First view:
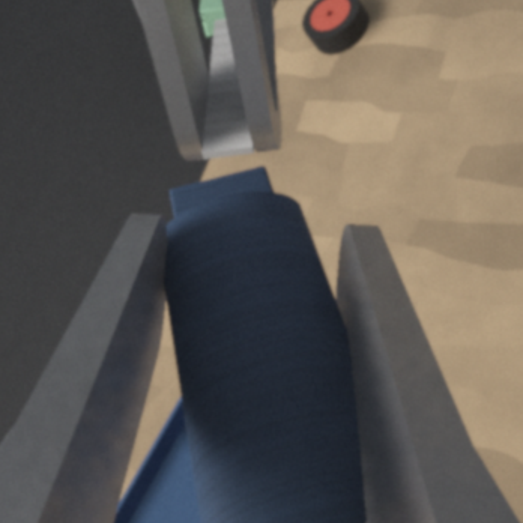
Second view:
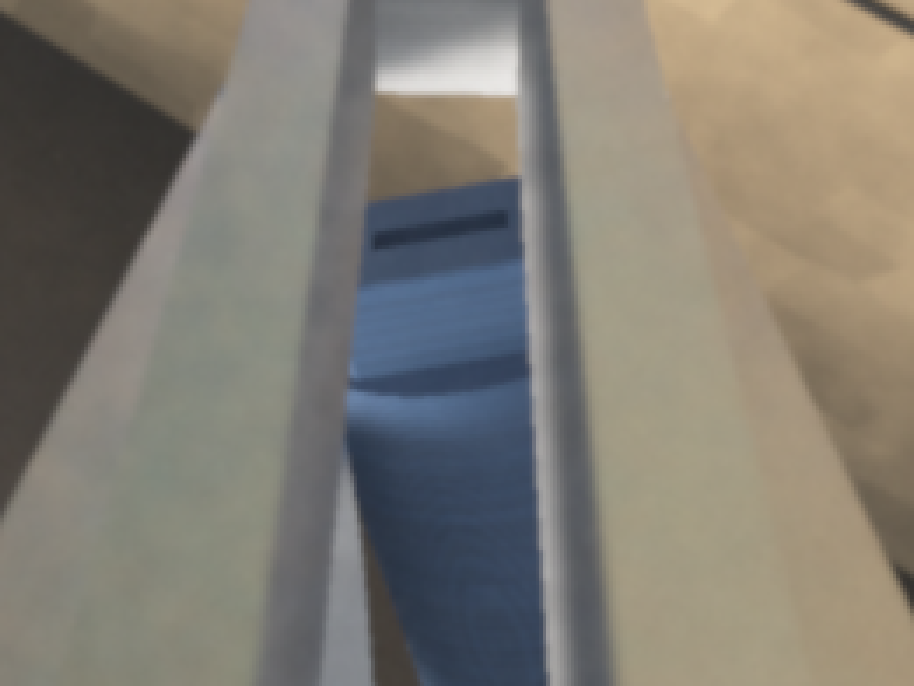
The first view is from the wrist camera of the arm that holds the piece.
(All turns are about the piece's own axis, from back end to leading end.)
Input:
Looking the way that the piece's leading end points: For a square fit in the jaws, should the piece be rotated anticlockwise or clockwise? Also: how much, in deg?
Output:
clockwise, 11°
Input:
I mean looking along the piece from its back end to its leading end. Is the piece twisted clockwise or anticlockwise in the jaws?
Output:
anticlockwise
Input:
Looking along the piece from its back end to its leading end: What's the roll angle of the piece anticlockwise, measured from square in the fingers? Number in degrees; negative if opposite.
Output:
11
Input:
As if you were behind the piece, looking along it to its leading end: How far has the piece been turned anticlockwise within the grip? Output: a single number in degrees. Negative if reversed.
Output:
11
